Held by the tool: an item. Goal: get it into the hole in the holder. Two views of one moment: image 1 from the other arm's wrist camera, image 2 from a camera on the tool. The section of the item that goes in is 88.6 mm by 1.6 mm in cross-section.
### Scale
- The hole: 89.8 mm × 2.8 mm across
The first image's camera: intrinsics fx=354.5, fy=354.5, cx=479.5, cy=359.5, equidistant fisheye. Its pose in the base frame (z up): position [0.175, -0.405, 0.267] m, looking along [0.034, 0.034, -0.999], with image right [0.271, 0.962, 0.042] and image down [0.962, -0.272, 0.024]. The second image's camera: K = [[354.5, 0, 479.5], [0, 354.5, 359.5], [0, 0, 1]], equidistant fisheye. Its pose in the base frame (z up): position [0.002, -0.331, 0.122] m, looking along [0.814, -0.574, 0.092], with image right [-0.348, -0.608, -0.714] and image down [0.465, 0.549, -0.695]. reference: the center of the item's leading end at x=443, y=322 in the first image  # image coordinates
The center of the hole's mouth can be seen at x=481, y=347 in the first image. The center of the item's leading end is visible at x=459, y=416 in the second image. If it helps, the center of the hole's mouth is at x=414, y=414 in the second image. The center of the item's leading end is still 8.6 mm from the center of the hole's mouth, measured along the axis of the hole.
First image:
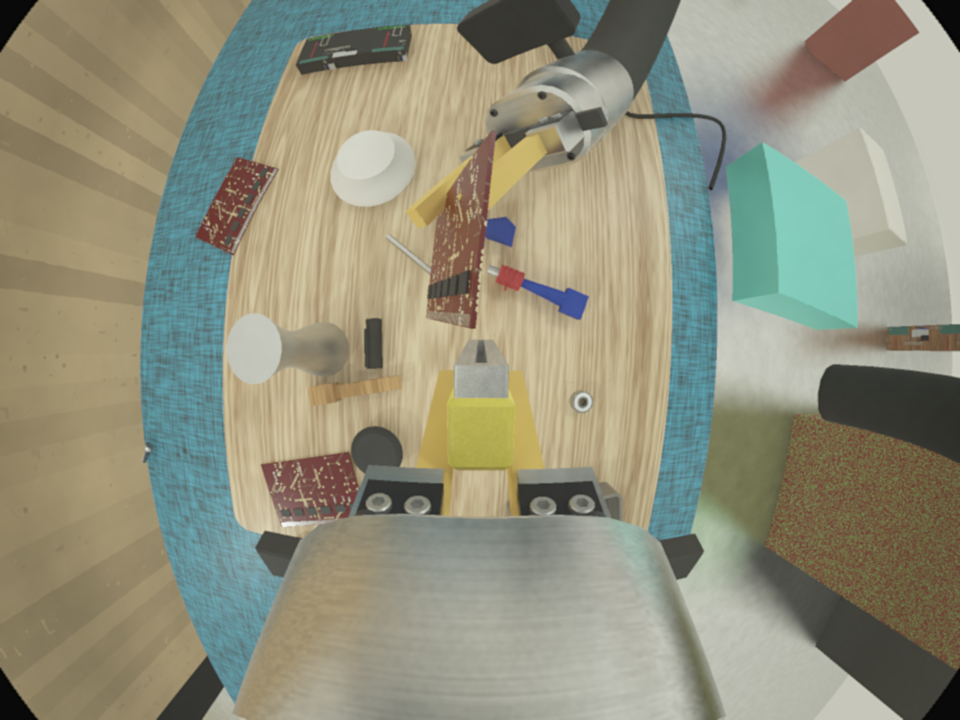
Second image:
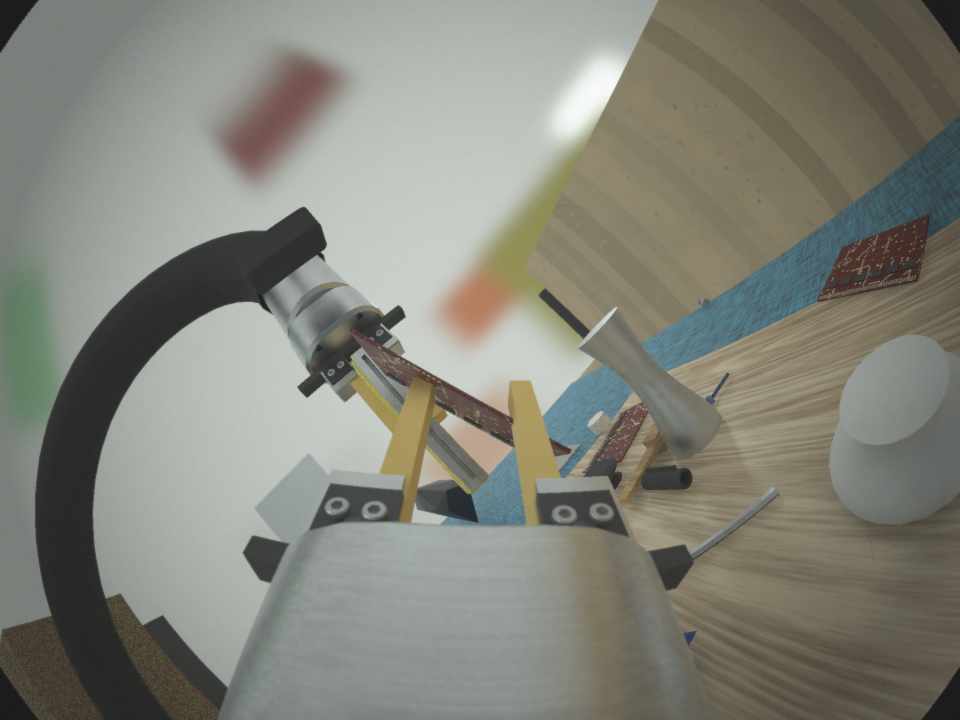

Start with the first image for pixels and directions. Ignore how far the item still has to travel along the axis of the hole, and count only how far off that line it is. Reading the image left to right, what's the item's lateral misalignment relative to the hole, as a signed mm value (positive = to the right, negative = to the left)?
-14.1 mm

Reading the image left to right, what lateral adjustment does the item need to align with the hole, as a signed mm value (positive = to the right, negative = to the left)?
+14.1 mm
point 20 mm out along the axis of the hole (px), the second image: x=411, y=405
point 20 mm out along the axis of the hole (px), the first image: x=481, y=290

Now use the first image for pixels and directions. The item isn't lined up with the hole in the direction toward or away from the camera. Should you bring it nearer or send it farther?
Nearer

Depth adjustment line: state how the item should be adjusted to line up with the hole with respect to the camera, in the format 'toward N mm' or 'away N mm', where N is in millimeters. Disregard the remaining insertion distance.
toward 18.2 mm
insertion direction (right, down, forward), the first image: [-0.01, 0.99, 0.11]
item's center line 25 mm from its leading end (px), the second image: x=457, y=407
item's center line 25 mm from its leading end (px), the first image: x=449, y=260
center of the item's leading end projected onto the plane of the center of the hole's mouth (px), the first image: x=443, y=343

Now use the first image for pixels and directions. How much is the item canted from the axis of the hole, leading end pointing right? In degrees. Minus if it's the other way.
-5.3

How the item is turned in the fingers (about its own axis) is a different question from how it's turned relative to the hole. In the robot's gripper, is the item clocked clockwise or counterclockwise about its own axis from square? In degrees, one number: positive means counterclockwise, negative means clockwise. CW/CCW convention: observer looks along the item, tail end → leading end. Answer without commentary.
-27.9

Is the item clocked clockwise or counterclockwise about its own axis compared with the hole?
counterclockwise
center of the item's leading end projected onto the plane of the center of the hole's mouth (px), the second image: x=458, y=419

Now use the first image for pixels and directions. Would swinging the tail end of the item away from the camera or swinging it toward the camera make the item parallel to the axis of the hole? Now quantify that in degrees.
away, 0.7°

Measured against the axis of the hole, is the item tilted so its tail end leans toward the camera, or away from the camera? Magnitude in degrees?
toward, 0.7°

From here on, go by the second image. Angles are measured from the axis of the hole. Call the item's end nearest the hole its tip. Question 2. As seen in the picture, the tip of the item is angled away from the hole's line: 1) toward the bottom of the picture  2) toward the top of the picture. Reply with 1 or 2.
2

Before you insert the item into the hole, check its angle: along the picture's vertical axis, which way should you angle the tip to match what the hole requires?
Down
